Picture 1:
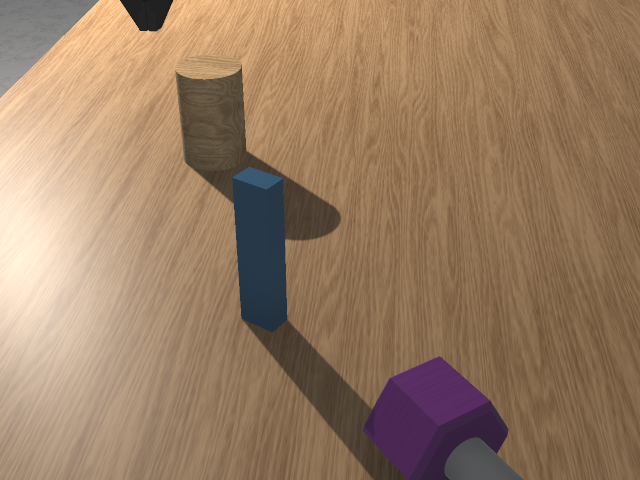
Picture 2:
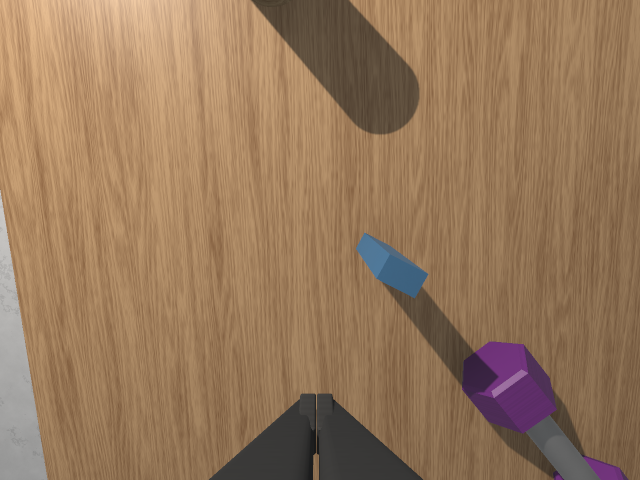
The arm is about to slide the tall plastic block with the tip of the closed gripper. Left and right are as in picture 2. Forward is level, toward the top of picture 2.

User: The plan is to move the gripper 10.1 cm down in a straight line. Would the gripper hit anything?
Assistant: No
